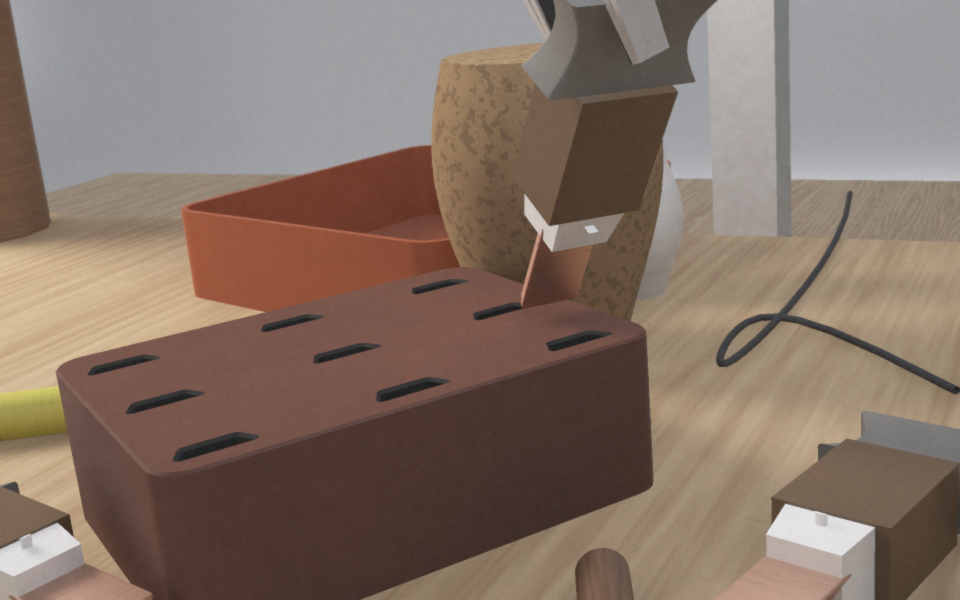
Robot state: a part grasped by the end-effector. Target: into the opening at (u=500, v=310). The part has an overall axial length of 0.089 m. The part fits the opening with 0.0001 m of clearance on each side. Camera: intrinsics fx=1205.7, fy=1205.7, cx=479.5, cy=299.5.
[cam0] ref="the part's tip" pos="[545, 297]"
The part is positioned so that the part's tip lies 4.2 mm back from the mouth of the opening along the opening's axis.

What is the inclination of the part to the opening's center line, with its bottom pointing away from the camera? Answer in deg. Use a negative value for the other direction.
26
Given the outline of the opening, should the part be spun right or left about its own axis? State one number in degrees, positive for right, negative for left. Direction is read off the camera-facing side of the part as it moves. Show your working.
Across its bottom, its midline runs from [519, 302] to [570, 292]
Matched to the opening, that would run from [520, 304] to [569, 290]
So it's rolled about 5° left
Final answer: 5
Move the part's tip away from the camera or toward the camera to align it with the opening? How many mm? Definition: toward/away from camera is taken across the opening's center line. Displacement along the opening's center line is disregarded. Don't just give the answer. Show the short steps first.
Bottom at [545, 297], opening at [500, 310]
Gap along the axis ≈ 4.2 mm
Pushed straight in, it lands at [546, 313]
Its miss has a component of 6.4 px toward the camera
Scale that way ≈ 1.15 px/mm
Offset = 6.4 / 1.15 = 5.6 mm
Final answer: away, 5.6 mm
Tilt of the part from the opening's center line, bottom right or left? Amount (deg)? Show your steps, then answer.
Bottom at [545, 297]
50 mm back along its center line: [591, 138]
If it were straight, that would be at [530, 101]
The difference has a component of 54.0 px right
At about 4.24 px/mm, that's 54.0 / 4.24 = 12.7 mm
Its back end leans asin(12.7 / 50) = 15° that way, so its bottom points left
Final answer: left, 15°
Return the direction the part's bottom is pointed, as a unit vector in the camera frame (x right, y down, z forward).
[-0.18, 0.73, 0.66]
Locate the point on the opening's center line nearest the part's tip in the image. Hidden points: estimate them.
[499, 294]
